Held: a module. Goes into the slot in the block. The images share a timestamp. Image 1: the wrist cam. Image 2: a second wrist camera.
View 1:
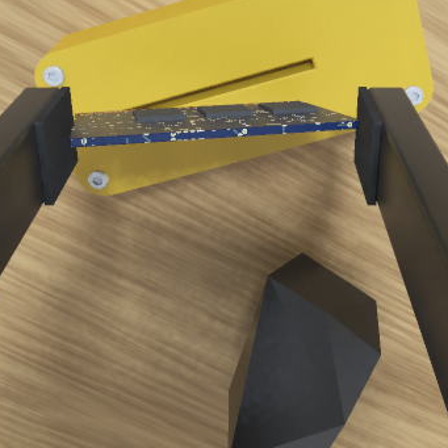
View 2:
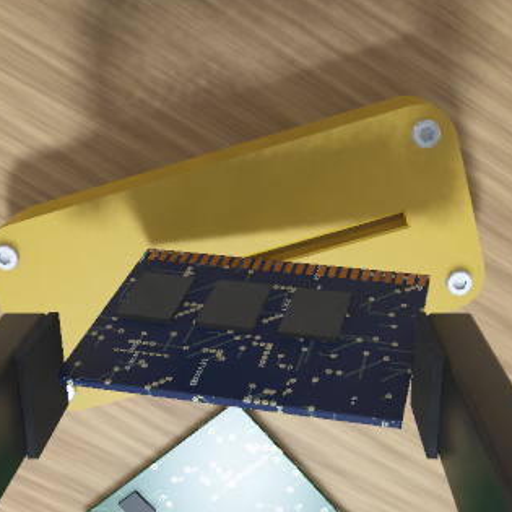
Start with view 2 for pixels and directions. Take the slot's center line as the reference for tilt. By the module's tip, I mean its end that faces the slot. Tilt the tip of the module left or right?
Left
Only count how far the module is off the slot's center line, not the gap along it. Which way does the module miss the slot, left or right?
right
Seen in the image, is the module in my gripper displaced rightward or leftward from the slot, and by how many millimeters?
Rightward, 3 mm
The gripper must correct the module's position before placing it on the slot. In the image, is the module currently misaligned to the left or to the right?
To the right
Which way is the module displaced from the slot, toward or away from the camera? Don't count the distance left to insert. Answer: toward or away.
toward
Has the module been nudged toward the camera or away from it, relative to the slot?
Toward it
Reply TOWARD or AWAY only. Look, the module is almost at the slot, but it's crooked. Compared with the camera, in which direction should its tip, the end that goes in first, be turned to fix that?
AWAY
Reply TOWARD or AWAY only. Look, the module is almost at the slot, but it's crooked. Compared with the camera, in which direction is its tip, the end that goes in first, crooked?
TOWARD
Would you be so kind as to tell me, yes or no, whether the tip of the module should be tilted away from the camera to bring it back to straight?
Yes
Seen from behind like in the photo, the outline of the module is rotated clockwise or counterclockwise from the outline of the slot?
clockwise
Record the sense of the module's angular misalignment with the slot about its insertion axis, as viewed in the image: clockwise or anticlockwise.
clockwise
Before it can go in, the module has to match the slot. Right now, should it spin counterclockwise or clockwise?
counterclockwise
